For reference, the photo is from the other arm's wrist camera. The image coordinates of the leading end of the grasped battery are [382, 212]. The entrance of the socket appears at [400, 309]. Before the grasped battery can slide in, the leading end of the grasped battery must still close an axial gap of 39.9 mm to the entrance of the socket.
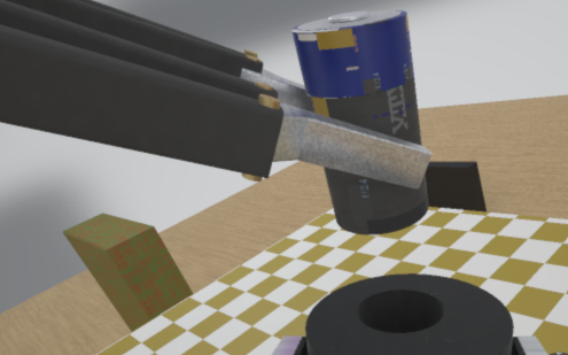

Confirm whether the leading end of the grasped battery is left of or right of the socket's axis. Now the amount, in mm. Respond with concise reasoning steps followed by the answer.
Tip at [382, 212], socket at [400, 309]
Gap along the axis ≈ 39.9 mm
Pushed straight in, it lands at [385, 310]
Its miss has a component of 15.5 px left
Scale that way ≈ 2.57 px/mm
Offset = 15.5 / 2.57 = 6.0 mm
So: 6.0 mm left
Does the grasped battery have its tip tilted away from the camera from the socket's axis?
yes
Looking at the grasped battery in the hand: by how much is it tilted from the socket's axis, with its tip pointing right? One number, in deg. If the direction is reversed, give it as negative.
7
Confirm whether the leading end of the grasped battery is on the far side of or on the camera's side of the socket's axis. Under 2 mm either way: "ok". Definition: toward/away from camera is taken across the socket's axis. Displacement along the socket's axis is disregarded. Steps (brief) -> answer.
Tip at [382, 212], socket at [400, 309]
Gap along the axis ≈ 39.9 mm
Pushed straight in, it lands at [385, 310]
Its miss has a component of 0.7 px towards the camera
Scale that way ≈ 1.27 px/mm
Offset = 0.7 / 1.27 = 0.6 mm
So: ok
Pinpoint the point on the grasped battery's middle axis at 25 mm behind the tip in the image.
[370, 143]
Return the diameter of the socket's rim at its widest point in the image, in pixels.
88
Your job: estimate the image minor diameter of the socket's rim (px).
43
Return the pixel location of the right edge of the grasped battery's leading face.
[428, 206]
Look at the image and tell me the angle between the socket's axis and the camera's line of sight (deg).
61
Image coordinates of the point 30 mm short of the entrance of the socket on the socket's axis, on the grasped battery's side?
[399, 237]
